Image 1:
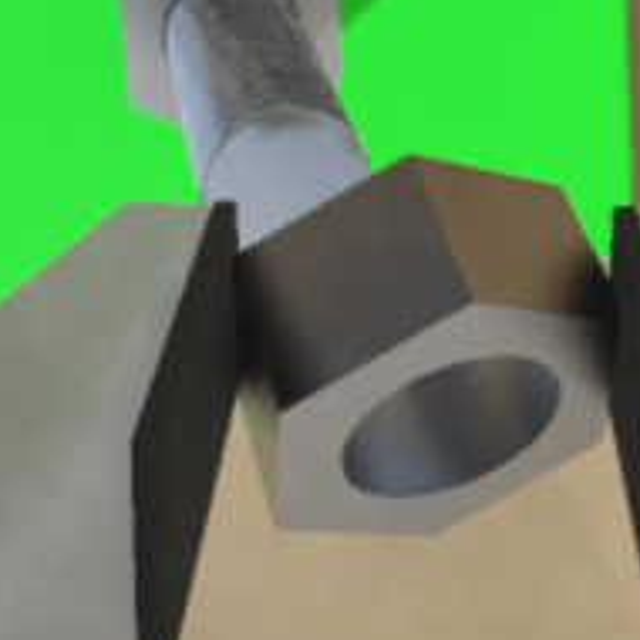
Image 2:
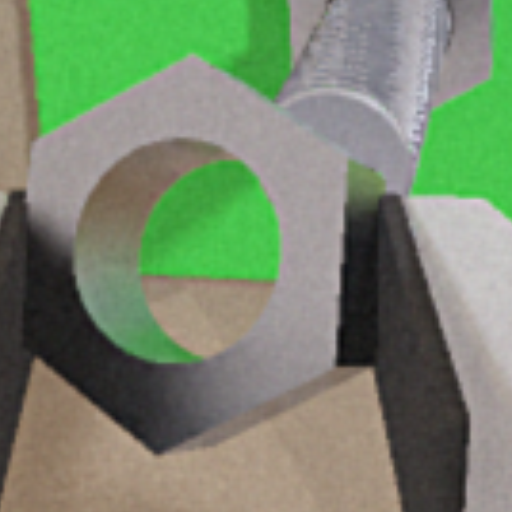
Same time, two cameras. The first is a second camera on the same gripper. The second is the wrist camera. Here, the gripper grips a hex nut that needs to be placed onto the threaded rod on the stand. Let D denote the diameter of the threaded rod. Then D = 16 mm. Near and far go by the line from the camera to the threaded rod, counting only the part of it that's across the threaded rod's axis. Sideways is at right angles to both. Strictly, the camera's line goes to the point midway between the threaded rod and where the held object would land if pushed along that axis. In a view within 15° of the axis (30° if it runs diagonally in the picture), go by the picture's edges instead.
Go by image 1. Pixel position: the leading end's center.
[394, 278]

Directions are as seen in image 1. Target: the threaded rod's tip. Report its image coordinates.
[288, 191]

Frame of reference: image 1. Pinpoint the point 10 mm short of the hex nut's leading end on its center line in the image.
[436, 386]

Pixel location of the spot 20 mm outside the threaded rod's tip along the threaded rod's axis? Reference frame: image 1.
[322, 288]

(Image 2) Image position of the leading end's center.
[231, 259]

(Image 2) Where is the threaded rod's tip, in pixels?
[332, 165]

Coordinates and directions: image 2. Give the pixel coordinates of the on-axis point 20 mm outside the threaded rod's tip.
[298, 254]

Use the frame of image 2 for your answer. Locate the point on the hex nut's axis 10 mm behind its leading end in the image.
[191, 251]

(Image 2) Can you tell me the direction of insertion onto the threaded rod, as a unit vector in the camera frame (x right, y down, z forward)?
[0.22, -0.22, 0.95]

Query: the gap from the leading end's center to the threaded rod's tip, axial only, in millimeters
20.8

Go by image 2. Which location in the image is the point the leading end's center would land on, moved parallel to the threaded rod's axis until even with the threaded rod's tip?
[276, 166]

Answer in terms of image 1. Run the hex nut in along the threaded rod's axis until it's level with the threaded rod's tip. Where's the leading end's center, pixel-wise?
[349, 179]

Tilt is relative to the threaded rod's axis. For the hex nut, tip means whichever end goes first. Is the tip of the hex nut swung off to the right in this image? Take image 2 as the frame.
Yes.

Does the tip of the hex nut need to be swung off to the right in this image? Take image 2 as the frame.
No.

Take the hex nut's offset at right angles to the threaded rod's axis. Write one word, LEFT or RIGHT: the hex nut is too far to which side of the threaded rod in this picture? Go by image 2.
LEFT

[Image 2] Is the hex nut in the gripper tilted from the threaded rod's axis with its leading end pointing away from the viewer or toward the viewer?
away

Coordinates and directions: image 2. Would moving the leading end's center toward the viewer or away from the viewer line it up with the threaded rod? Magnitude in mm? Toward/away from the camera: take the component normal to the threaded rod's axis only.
2.6 mm toward

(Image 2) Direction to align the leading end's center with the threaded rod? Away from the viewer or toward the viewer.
toward
